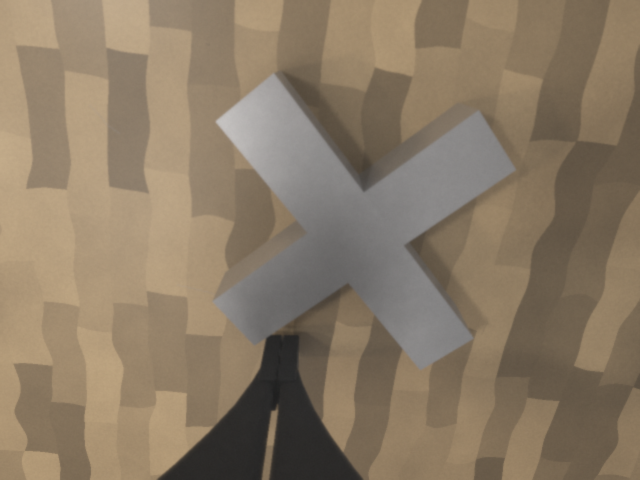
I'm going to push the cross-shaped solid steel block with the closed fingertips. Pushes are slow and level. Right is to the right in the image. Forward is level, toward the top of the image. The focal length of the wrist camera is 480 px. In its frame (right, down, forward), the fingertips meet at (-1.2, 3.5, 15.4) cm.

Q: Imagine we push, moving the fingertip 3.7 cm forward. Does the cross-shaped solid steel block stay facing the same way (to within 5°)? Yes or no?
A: No

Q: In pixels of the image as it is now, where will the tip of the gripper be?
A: (278, 241)

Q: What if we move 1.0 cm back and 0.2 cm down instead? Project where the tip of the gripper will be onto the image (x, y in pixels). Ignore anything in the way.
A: (284, 371)

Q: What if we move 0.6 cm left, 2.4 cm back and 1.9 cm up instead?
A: (259, 451)

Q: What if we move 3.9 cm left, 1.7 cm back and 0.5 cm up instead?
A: (162, 401)

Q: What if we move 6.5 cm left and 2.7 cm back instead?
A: (93, 414)

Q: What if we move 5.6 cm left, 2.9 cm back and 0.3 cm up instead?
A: (118, 426)
